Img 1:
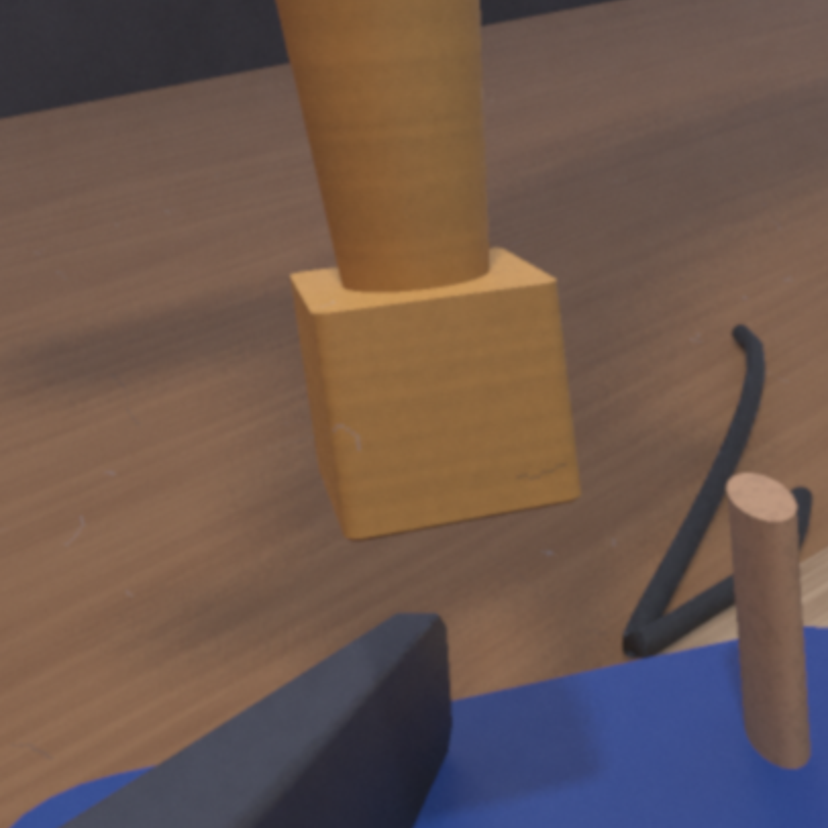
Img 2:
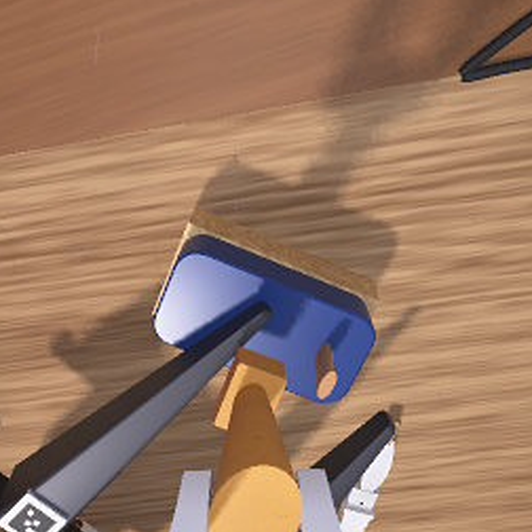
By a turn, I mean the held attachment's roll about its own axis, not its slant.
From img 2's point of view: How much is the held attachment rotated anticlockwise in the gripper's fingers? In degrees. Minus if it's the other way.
-22
